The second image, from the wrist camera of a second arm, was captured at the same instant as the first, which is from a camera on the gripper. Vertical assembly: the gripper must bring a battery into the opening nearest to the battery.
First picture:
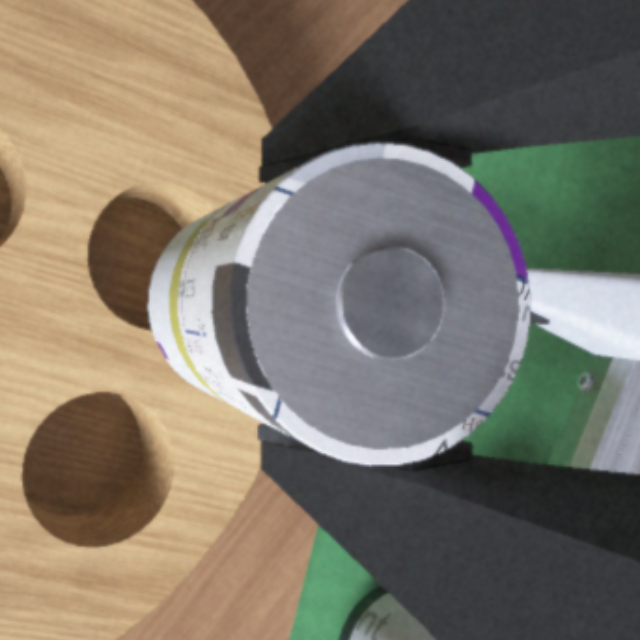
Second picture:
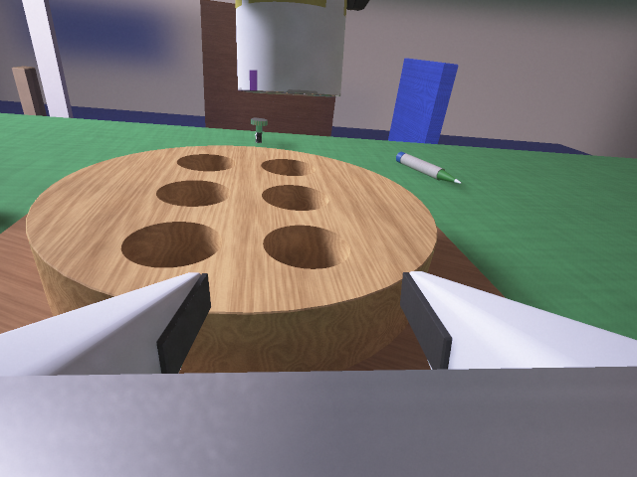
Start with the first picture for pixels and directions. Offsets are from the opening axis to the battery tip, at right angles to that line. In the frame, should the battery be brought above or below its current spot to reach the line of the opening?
Above
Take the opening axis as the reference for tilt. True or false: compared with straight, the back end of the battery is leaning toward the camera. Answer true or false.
true
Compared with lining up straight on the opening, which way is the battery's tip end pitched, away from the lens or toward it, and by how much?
Away from the lens, 8°
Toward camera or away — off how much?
3 mm toward the camera.
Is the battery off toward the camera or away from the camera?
toward the camera
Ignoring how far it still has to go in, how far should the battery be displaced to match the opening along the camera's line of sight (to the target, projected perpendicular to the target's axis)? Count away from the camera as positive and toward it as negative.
+3 mm
